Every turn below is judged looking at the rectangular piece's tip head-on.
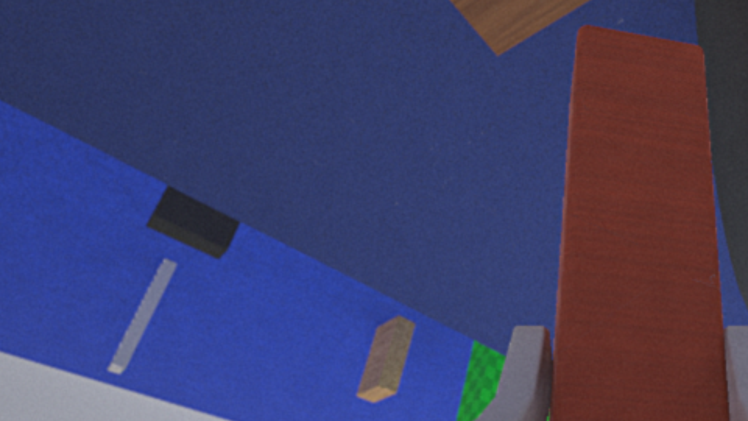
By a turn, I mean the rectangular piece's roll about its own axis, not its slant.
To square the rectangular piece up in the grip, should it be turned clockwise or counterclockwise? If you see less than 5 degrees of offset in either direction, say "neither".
clockwise

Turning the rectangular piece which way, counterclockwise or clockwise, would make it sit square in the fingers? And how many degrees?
clockwise, 11 degrees
